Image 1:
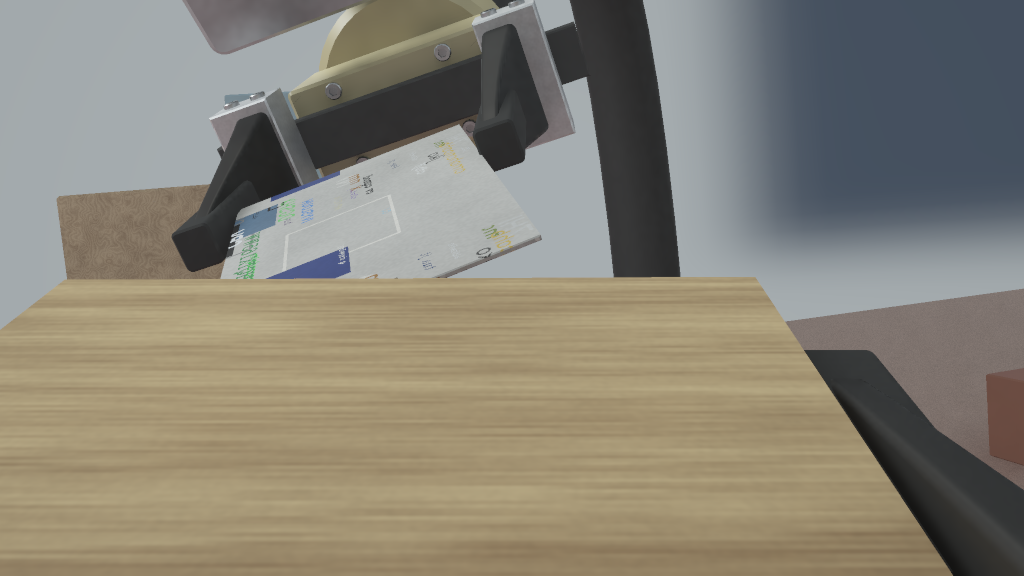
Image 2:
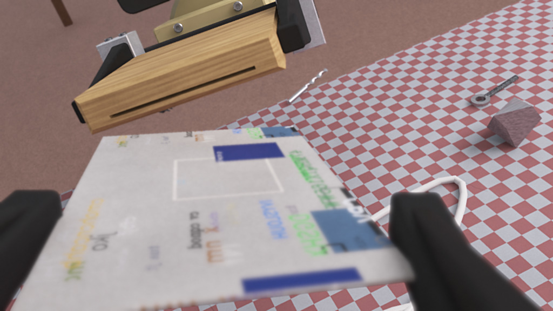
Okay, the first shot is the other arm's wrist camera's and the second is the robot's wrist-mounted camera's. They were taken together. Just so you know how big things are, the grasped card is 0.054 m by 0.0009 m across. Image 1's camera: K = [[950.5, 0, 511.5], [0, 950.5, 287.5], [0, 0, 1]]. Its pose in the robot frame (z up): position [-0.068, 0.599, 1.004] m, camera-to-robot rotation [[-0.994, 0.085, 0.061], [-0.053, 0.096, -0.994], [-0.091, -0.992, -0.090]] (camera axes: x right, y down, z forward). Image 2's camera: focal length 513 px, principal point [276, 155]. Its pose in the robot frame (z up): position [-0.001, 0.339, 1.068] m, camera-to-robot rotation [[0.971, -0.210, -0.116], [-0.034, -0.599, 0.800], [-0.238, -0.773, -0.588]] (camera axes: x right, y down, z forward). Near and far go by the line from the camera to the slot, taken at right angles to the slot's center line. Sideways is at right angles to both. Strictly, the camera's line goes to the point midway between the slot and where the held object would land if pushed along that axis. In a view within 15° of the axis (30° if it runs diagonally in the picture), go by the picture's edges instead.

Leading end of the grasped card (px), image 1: [371, 305]
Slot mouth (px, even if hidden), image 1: [412, 354]
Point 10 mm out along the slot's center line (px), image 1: [421, 320]
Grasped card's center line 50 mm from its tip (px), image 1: [356, 211]
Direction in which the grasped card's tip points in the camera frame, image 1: [0.19, 0.35, -0.92]
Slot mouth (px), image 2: [181, 92]
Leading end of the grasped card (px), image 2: [200, 132]
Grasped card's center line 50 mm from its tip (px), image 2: [210, 197]
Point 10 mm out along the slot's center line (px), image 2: [175, 100]
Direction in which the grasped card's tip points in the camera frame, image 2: [-0.18, -0.30, 0.94]
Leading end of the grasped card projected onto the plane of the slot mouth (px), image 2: [215, 102]
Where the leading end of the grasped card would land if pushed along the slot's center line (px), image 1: [329, 409]

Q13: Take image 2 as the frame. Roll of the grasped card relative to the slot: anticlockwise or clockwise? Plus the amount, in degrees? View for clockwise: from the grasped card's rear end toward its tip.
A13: Clockwise, 19°

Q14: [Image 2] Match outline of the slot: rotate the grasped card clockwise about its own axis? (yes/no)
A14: No

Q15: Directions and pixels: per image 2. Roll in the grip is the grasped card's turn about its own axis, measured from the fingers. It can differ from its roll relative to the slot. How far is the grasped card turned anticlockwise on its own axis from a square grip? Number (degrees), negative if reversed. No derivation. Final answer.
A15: 0

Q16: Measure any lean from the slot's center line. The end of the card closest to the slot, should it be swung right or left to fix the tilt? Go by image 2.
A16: It should be swung right.

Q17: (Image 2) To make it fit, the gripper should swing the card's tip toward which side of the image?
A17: Right

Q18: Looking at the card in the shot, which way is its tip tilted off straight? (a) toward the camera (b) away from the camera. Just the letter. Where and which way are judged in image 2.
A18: b

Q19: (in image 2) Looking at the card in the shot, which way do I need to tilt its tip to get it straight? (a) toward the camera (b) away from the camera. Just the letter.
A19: a

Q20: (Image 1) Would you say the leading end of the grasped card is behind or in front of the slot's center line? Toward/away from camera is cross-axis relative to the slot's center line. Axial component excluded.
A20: Behind
